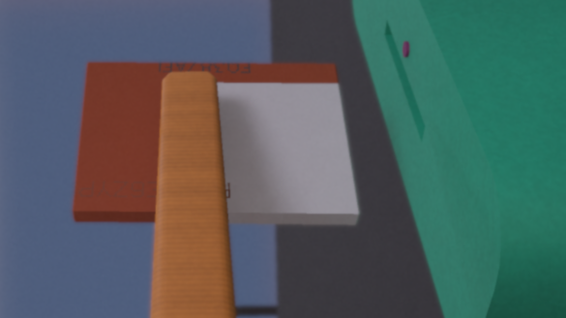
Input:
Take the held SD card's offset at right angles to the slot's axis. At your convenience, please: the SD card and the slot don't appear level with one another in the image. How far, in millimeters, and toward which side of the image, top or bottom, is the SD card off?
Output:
Toward the bottom, 8 mm

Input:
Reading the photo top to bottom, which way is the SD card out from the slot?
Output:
Toward the bottom

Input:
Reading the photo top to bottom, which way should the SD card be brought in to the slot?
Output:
Toward the top

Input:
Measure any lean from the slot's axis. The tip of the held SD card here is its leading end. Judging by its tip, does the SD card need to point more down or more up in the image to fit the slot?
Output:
up

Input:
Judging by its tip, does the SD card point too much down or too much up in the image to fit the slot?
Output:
down

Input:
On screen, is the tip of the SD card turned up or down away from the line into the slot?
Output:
down

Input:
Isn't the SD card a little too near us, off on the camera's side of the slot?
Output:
Yes

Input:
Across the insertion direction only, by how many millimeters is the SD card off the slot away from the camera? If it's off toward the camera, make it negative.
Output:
-7 mm
